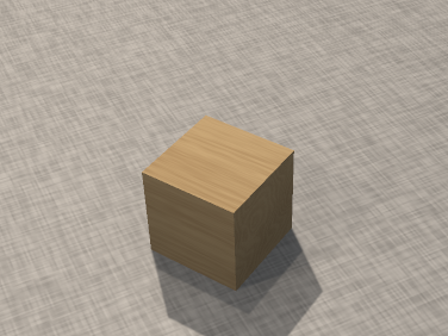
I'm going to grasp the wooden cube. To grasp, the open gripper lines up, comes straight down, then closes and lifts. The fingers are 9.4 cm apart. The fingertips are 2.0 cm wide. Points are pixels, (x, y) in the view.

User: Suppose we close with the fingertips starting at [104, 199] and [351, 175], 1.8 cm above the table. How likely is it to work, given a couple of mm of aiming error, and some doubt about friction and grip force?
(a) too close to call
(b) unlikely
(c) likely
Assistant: c
